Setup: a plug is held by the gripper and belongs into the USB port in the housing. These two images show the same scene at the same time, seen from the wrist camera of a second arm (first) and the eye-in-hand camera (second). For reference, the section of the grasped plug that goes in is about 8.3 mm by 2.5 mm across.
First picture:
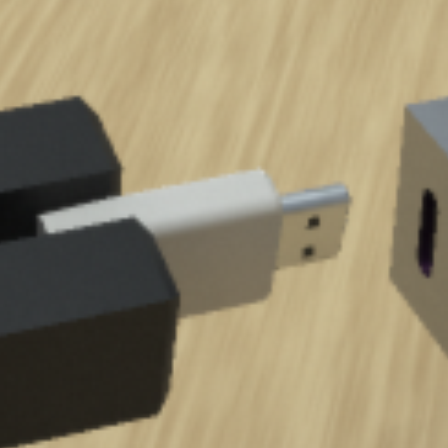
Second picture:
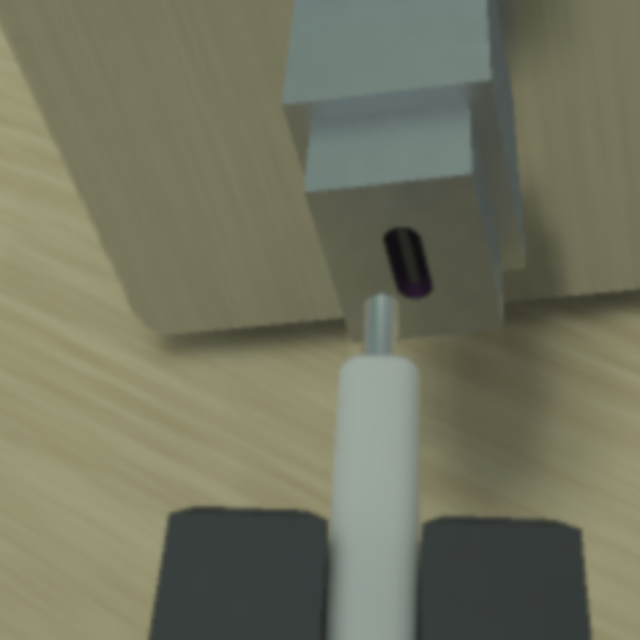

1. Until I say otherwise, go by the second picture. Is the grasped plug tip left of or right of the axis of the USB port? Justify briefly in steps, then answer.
Tip at (381, 327), USB port at (408, 263)
Gap along the axis ≈ 7.8 mm
Pushed straight in, it lands at (384, 248)
Its miss has a component of 24.8 px left
Scale that way ≈ 12.54 px/mm
Offset = 24.8 / 12.54 = 2.0 mm
=> left

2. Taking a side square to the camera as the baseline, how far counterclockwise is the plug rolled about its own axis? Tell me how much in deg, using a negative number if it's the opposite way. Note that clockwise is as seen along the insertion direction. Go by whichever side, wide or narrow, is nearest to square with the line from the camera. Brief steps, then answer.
Across its tip, its midline runs from (364, 327) to (398, 328)
Square to the camera, that would run from (364, 327) to (398, 328)
So it's rolled about 0°
=> 0

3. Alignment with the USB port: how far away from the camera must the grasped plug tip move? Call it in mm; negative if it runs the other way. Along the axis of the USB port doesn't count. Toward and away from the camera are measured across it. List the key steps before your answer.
The second picture: tip at (381, 327), USB port at (408, 263)
The first picture: tip at (340, 220), USB port at (427, 233)
Let g be the gap along the axis, d the offset away from the second picture's camera, and s the offset to the right in the second picture
s ≈ -2.0 mm
In the second picture it looks 4.7 mm out along the axis: 0.76 g + 0.65 d + 0.01 s = 4.7
In the first picture it looks -2.7 mm across the axis (down is positive): 0.66 d + 0.75 s = -2.7
Solving: g = 7.8 mm, d = -1.8 mm
=> 1.8

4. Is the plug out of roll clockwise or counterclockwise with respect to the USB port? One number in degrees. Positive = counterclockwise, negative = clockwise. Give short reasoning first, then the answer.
Across its tip, its midline runs from (364, 327) to (398, 328)
Matched to the USB port, that would run from (365, 329) to (397, 326)
So it's rolled about 12° clockwise
=> -12
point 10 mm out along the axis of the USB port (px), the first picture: (323, 255)
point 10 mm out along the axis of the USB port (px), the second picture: (406, 368)
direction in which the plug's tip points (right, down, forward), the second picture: [0.03, -0.61, 0.79]
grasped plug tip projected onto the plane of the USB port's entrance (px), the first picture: (421, 203)

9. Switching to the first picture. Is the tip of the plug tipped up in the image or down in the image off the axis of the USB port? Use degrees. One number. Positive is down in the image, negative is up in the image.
0
